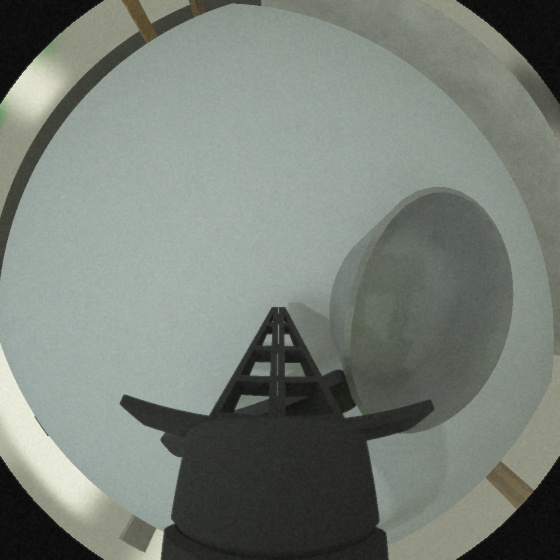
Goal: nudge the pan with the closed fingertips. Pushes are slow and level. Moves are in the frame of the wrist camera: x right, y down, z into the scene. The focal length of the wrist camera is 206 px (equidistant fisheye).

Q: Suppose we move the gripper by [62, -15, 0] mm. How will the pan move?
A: It slides, and turns clockwise by about 5° (seen from above).

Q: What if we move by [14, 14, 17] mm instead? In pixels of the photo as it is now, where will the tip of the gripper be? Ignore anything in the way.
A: [297, 324]

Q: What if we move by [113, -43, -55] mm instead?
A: [474, 238]

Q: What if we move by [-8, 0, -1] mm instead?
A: [265, 309]
